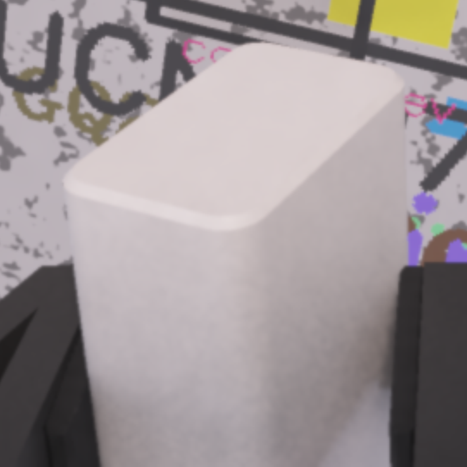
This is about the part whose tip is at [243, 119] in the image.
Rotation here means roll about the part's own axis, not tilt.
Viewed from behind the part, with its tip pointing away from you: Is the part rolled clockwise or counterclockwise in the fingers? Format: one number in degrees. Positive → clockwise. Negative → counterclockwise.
-24
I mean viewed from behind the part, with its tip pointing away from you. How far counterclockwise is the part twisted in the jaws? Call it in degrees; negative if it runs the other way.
24
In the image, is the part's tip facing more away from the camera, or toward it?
Toward
